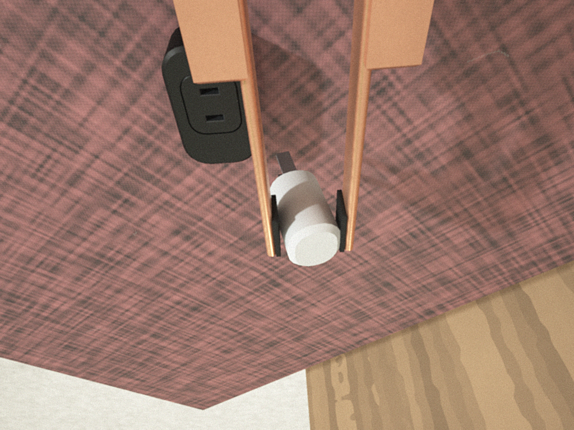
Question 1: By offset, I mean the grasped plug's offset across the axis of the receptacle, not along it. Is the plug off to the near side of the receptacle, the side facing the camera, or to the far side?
far
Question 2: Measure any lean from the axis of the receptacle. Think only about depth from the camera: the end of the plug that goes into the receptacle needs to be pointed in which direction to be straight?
Toward the camera
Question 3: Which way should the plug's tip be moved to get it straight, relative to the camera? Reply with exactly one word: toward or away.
toward
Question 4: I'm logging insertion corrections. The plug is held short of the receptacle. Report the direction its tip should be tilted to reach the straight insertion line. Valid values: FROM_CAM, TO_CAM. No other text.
TO_CAM
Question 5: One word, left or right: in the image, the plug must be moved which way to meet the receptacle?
left
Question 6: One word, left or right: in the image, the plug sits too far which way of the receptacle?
right
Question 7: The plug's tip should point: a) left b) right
b
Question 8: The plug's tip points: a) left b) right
a
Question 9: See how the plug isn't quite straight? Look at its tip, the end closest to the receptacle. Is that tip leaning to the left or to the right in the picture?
Left
